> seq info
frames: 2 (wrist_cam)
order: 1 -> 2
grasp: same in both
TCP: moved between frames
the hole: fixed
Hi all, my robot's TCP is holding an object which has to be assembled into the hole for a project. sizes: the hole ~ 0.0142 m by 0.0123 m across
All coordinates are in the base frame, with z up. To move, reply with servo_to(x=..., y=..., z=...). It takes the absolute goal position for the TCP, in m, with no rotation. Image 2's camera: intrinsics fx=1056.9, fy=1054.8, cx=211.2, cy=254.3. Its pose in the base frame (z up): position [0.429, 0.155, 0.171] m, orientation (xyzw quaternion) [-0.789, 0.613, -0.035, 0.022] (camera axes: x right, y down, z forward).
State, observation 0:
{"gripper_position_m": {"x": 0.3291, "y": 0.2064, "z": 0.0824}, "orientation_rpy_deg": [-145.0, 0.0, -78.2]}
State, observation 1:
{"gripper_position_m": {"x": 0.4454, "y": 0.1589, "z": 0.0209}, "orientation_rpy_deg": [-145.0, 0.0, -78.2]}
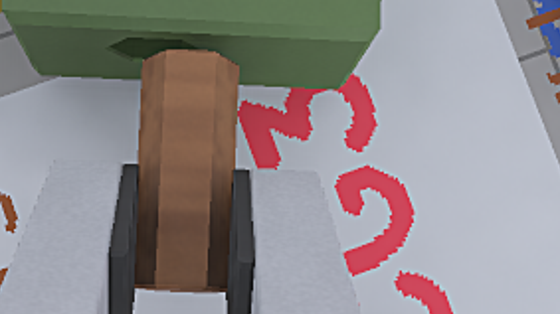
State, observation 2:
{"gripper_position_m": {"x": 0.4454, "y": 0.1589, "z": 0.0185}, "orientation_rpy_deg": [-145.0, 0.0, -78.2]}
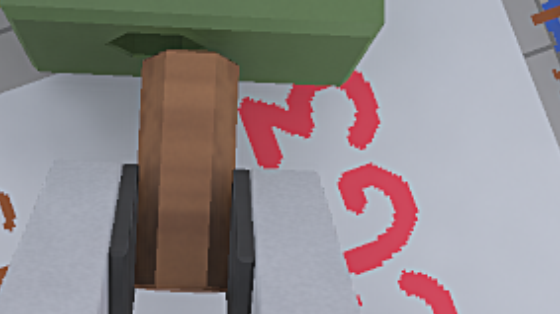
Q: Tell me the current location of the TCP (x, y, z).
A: {"x": 0.4454, "y": 0.1589, "z": 0.0185}
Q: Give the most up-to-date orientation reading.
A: [-145.0, 0.0, -78.2]
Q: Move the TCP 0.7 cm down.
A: servo_to(x=0.4454, y=0.1589, z=0.0115)
